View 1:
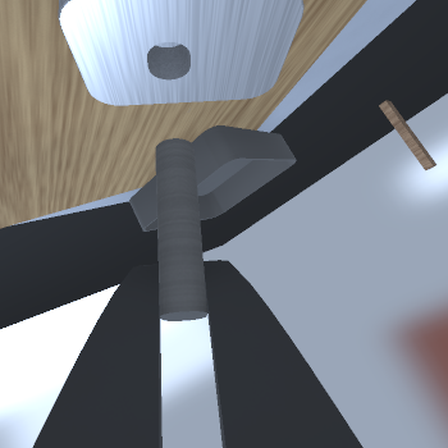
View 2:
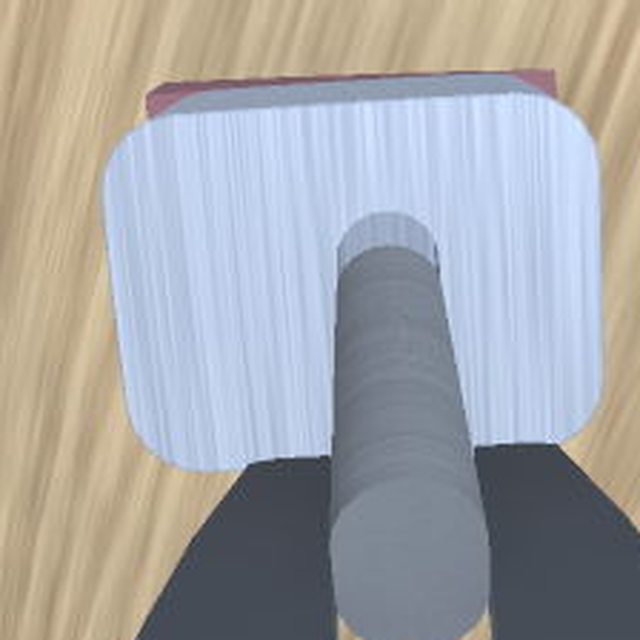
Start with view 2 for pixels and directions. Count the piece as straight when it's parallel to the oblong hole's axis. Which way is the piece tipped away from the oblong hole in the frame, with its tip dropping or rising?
rising

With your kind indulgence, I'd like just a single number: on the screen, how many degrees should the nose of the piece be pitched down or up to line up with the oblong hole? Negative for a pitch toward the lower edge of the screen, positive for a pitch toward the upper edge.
-8°

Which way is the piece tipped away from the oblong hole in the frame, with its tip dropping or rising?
rising

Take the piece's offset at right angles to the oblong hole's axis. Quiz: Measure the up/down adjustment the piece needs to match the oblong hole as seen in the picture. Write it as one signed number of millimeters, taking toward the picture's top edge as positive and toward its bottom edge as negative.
-3.8 mm

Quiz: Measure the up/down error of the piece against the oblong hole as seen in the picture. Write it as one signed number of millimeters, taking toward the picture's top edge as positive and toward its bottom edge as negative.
+3.8 mm
